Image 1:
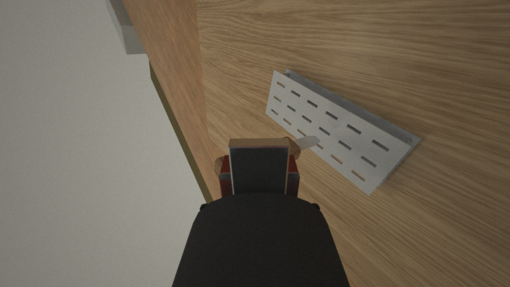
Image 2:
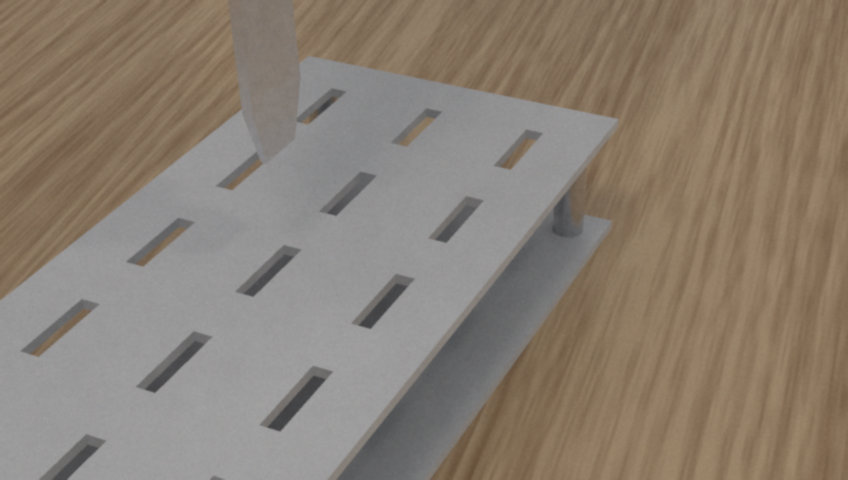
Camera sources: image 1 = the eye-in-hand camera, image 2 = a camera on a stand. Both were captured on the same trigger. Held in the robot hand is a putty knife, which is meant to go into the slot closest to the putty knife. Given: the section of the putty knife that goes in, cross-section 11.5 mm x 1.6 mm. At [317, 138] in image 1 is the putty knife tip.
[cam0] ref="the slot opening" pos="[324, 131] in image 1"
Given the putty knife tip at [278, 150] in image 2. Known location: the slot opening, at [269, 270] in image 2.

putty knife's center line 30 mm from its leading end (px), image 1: [293, 147]
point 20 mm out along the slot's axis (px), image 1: [310, 136]
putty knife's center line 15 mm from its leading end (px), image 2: [266, 45]
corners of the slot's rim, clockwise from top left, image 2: [234, 291], [283, 244], [301, 249], [253, 296]
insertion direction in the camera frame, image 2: [0.01, 0.85, 0.53]
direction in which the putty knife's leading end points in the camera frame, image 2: [0.05, 0.84, 0.53]
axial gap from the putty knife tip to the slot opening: 15.8 mm
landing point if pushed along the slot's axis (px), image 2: [284, 252]
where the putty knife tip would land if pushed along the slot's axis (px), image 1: [328, 133]
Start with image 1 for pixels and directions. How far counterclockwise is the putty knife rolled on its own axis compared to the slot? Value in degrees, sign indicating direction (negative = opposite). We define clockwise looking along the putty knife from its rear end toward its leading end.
-2
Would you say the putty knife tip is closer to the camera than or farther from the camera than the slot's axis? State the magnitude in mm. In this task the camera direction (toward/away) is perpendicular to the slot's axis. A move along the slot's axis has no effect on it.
closer, 3.0 mm
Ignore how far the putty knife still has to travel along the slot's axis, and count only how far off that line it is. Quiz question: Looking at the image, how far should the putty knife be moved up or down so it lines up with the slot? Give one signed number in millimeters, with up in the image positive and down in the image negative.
+3.6 mm
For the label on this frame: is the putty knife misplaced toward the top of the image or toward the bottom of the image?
Bottom
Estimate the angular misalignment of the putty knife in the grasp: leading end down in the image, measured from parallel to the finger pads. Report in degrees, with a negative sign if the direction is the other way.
4
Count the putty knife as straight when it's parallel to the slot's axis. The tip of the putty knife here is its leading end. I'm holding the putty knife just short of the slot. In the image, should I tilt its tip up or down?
Up
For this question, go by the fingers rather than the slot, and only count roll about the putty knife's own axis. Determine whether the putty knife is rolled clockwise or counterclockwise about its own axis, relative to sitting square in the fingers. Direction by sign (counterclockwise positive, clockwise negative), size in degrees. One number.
-14
